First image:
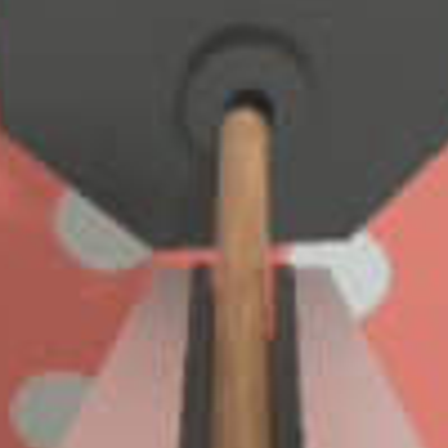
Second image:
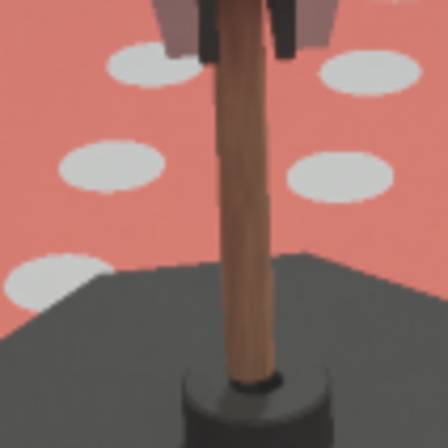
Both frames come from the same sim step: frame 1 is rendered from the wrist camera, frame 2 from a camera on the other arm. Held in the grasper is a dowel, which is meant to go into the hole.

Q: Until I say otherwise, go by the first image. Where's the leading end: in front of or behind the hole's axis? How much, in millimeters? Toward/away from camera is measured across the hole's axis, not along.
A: 1.1 mm behind
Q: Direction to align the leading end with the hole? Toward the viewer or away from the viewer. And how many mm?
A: 1.1 mm toward
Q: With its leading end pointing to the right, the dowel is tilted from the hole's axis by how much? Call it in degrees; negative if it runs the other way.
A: 0
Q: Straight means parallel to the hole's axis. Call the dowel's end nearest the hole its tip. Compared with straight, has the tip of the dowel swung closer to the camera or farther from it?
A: closer
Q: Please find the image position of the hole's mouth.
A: x=249, y=111
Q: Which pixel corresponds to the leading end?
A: x=243, y=129
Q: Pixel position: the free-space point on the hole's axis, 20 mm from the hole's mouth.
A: x=249, y=198
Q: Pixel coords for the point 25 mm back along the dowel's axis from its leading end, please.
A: x=242, y=261
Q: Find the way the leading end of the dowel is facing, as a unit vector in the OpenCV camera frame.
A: [0.01, -0.51, 0.86]
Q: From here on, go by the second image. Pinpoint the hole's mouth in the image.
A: x=256, y=380
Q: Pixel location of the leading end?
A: x=249, y=367
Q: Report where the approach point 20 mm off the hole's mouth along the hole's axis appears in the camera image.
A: x=248, y=180
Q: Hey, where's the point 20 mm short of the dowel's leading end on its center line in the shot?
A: x=243, y=172
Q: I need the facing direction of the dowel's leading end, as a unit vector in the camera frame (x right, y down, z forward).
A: [0.05, 0.81, 0.58]
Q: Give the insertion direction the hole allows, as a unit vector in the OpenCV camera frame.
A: [0.05, 0.84, 0.54]
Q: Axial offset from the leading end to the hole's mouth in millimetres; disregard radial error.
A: 2.0 mm
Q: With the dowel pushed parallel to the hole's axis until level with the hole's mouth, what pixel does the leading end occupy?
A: x=250, y=387
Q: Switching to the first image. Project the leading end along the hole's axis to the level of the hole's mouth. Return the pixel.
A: x=243, y=121
